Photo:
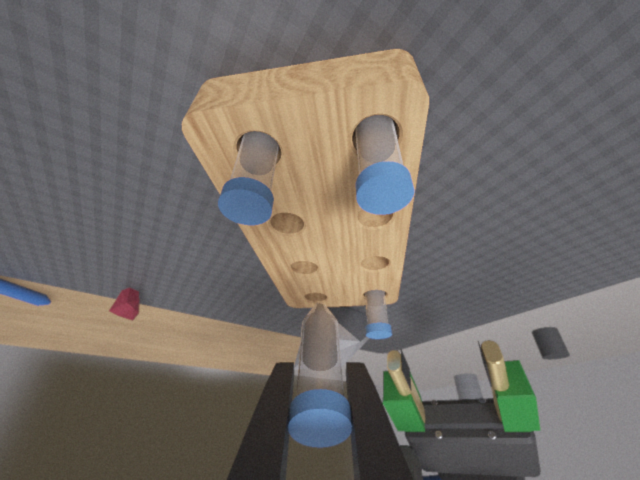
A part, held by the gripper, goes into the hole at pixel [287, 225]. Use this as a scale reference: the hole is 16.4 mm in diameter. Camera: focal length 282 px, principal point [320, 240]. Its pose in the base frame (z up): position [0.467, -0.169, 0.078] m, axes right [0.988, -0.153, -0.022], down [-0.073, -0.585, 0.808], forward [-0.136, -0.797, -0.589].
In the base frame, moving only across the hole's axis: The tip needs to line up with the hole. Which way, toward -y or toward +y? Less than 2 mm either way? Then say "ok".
+y
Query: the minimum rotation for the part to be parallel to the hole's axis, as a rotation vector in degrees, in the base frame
[27, -5, 0]
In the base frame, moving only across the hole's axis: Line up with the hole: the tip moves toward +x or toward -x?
-x
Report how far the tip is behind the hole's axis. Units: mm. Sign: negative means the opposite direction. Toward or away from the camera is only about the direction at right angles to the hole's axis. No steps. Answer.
2.1
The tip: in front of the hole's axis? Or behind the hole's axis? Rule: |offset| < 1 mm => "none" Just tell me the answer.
behind
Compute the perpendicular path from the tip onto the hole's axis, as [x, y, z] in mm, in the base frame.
[-16.2, 6.1, 0.0]
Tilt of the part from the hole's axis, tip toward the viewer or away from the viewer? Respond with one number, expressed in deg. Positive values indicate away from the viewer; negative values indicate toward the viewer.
28
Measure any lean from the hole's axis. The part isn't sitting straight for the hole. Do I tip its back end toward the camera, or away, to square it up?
Away
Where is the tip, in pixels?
[320, 304]
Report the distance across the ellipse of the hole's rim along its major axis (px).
34
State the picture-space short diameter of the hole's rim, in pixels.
21
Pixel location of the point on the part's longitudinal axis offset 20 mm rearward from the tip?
[320, 341]
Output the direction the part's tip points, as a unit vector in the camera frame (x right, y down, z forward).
[0.00, -0.44, 0.90]
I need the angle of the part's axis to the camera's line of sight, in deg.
39
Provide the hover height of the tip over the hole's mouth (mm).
39.3
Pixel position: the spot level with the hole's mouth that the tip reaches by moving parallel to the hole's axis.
[321, 230]
